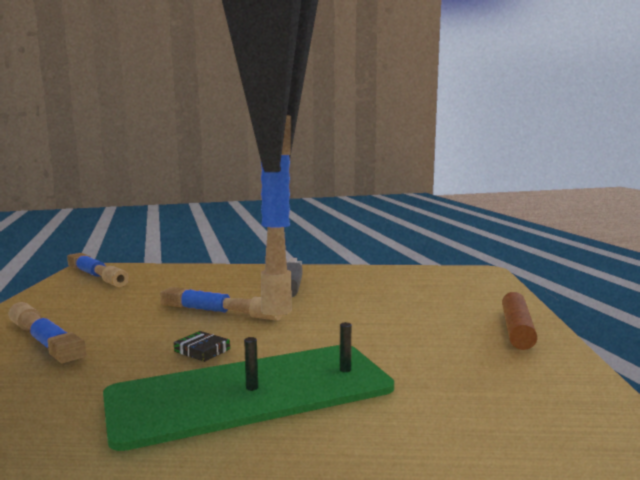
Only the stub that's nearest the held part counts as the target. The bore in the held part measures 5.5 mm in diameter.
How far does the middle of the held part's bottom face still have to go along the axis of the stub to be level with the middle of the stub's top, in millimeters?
11.2 mm

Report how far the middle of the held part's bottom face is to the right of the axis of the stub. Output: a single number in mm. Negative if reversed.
+10.3

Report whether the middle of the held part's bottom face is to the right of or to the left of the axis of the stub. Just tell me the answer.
right

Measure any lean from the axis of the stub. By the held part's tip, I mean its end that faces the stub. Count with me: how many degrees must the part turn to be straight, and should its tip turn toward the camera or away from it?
2.3 degrees, away from the camera.

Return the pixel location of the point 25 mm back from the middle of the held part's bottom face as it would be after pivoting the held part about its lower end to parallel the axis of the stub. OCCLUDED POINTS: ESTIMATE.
(274, 248)

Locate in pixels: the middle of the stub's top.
(250, 339)

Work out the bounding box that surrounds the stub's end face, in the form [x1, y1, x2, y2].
[244, 336, 256, 341]

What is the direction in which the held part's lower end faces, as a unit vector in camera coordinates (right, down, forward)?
[-0.01, 0.98, 0.19]

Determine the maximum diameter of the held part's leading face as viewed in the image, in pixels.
30 px

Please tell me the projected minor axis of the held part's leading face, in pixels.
9 px

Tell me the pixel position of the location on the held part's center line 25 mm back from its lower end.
(275, 248)

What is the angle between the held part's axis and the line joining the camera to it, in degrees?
72.8°

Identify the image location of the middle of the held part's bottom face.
(276, 311)

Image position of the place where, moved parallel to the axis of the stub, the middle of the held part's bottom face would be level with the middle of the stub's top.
(276, 338)
